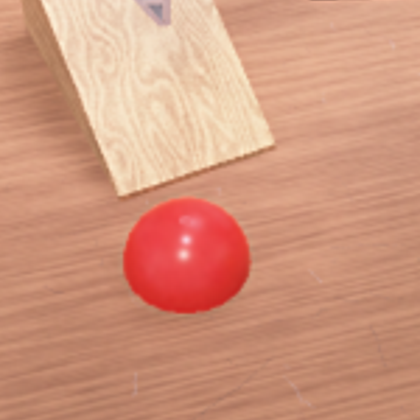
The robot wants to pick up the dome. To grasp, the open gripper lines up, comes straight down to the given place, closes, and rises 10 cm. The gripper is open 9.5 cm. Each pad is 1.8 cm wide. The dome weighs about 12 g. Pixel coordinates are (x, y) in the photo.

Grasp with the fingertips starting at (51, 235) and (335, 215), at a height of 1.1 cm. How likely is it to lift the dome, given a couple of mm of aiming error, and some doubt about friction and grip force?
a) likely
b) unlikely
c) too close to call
c
